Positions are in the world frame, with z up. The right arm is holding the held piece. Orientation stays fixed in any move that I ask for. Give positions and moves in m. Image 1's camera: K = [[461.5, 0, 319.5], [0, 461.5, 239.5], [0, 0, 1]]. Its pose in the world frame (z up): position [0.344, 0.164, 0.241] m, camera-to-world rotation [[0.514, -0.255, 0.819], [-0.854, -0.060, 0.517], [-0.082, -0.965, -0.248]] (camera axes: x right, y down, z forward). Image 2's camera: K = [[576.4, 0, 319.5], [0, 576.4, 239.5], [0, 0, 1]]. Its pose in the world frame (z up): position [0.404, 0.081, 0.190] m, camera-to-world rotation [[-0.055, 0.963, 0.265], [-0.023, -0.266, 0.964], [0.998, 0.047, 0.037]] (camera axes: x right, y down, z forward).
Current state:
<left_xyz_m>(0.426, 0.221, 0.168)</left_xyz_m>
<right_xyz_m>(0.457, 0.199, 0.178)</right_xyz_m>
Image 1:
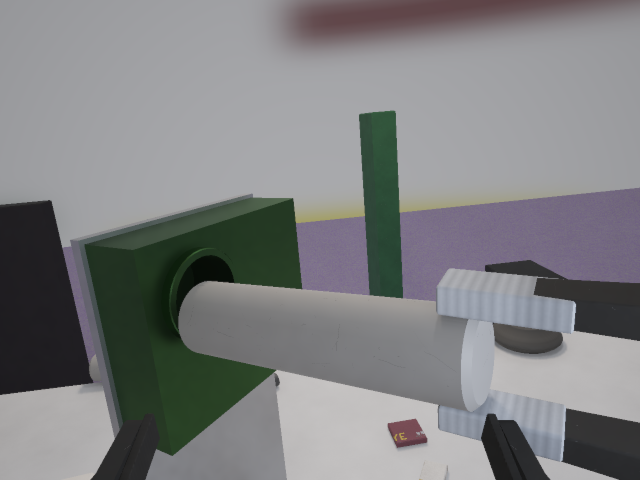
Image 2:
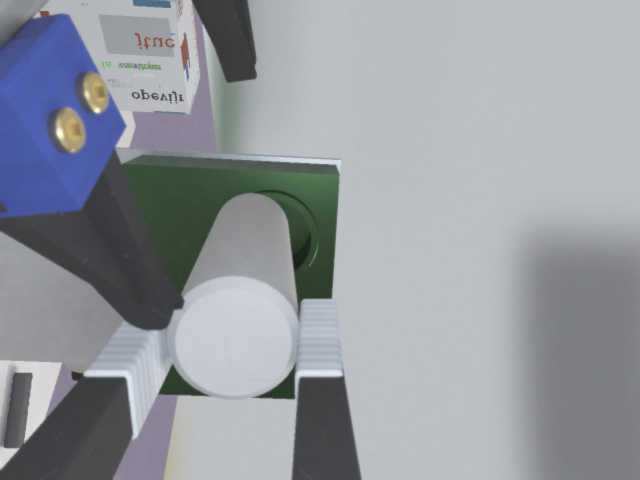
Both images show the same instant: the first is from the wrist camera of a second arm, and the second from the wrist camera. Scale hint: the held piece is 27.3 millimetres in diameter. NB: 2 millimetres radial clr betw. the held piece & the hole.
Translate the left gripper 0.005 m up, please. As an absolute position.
(0.426, 0.221, 0.173)
